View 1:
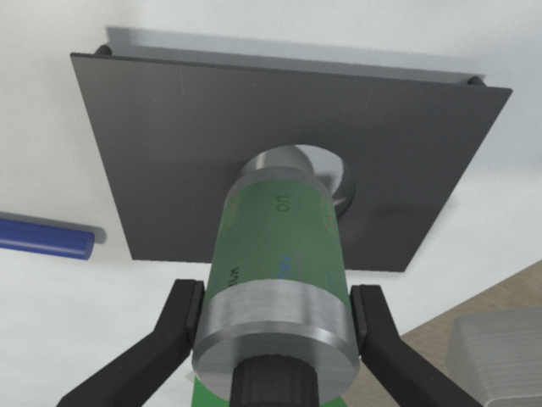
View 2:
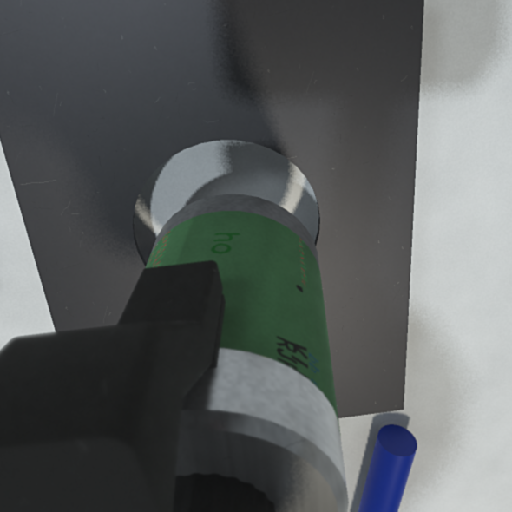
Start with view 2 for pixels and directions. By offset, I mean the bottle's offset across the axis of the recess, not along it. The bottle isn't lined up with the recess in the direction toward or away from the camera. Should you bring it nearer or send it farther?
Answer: Nearer
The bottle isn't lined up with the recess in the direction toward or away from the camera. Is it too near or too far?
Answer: Too far
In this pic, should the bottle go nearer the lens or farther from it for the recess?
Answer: Nearer
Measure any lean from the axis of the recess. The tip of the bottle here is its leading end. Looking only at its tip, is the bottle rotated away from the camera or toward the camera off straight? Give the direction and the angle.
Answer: Toward the camera, 3.0°
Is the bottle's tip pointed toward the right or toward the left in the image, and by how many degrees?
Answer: Toward the right, 6.4°
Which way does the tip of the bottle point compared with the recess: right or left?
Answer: Right
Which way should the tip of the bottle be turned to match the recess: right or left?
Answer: Left
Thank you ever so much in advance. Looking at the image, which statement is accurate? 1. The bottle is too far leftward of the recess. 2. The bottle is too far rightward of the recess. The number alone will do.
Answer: 2
